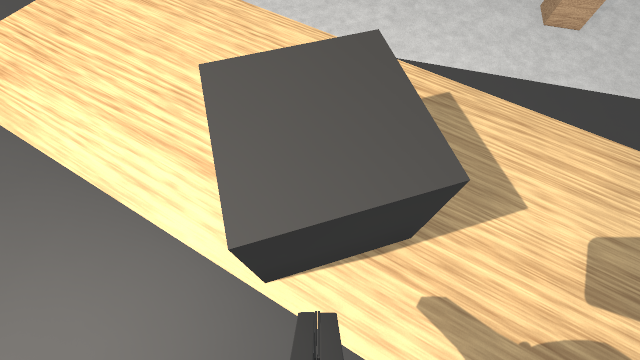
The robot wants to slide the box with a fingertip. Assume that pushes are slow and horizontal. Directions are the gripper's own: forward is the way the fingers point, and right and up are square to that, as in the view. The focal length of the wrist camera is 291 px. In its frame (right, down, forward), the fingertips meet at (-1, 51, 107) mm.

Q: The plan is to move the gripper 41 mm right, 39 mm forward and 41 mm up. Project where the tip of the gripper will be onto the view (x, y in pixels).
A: (407, 181)

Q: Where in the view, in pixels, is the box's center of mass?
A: (318, 162)

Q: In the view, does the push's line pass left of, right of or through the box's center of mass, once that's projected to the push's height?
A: Right of it

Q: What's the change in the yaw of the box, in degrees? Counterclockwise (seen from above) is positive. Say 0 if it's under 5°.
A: 14
